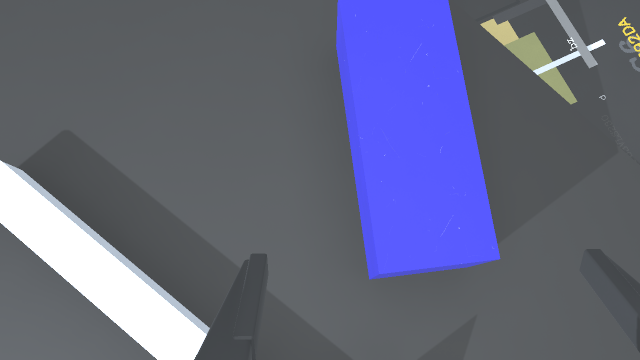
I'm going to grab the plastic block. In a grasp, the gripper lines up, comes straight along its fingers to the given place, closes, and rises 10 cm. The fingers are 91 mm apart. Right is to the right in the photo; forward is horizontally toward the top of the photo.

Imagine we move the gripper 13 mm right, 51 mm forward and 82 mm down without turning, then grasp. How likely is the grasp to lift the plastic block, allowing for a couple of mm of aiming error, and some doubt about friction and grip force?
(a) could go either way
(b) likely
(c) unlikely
a

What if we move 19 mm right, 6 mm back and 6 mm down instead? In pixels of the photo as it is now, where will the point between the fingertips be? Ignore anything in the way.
(484, 282)

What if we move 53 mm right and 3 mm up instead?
(610, 261)

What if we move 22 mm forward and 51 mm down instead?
(397, 216)

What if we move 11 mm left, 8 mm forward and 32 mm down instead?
(375, 245)

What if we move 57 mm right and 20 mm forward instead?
(611, 193)

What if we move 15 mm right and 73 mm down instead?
(428, 274)

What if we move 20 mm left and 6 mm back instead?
(357, 284)

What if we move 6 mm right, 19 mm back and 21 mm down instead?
(434, 325)
